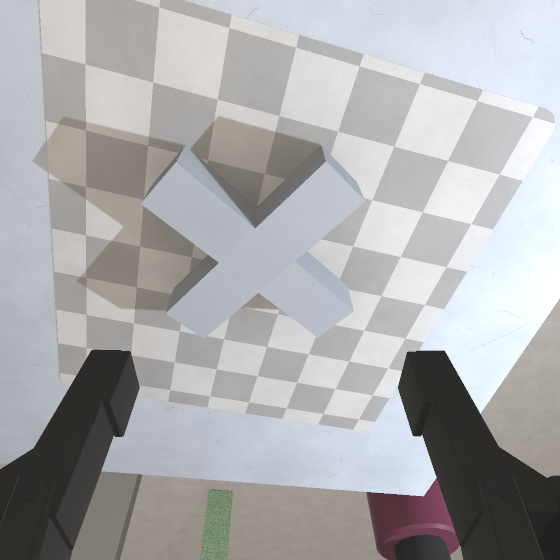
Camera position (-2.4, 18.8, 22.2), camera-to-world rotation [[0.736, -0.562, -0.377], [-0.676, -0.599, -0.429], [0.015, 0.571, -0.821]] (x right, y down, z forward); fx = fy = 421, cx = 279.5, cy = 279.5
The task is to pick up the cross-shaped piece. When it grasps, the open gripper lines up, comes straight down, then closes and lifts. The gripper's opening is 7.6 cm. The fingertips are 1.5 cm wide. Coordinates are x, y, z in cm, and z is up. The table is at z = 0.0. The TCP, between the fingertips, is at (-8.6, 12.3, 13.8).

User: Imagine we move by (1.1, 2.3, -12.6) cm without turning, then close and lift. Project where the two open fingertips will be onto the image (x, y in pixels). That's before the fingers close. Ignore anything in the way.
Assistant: (177, 145) and (330, 147)

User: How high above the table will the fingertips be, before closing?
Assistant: 1.2 cm

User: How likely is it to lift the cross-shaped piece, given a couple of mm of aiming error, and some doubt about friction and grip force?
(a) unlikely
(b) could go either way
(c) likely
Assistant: a
